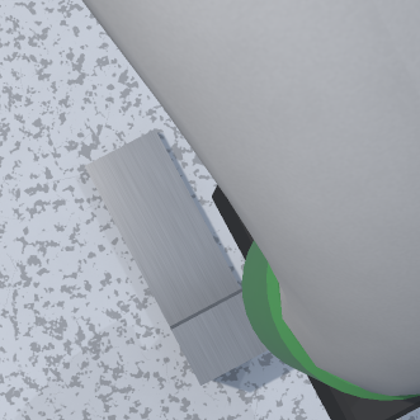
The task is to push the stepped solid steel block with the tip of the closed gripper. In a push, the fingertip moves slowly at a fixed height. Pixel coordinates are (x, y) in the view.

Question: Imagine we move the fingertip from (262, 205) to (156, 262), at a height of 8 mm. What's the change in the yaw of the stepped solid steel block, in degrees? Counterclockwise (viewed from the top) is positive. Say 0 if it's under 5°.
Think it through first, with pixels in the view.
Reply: In the view, it goes mostly left.
The center of mass is at (200, 296).
The push's line passes above the center of mass.
Pushing left, above the center of mass, turns it counterclockwise.
Answer: 37
